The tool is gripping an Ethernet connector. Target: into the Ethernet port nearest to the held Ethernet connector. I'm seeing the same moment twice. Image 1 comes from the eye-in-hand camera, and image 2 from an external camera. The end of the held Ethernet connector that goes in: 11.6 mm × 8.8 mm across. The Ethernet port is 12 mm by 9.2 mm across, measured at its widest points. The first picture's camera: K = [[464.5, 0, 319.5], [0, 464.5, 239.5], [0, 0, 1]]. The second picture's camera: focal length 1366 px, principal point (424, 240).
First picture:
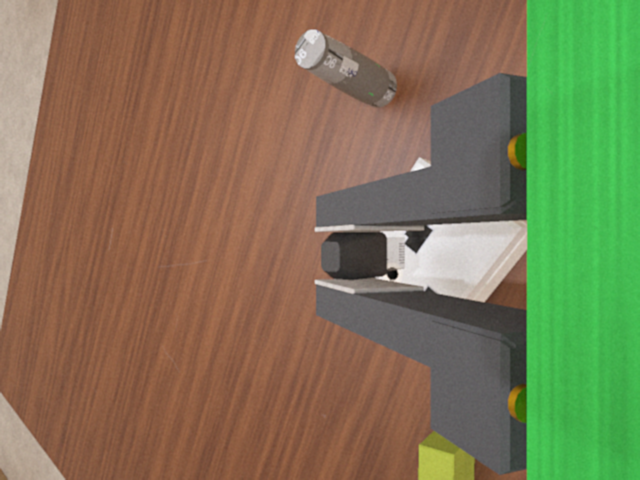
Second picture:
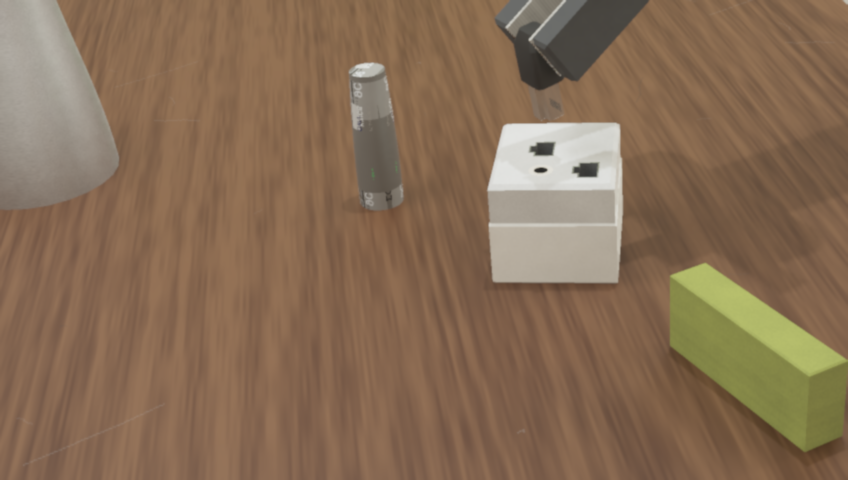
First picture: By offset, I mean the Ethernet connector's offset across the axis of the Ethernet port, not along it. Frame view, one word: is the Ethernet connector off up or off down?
down

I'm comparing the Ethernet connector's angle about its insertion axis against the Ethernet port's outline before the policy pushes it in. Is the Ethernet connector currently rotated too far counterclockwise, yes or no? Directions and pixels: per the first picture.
Yes.

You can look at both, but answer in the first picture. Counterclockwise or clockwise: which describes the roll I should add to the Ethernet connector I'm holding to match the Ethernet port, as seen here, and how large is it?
Clockwise, 37°.

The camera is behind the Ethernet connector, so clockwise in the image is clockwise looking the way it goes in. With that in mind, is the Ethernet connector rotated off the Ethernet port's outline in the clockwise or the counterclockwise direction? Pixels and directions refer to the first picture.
It's rotated off in the counterclockwise direction.

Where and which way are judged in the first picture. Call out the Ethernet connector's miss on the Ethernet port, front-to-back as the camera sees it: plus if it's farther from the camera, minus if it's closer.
+1 mm

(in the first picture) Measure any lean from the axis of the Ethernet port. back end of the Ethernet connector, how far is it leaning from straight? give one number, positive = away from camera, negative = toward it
+9°
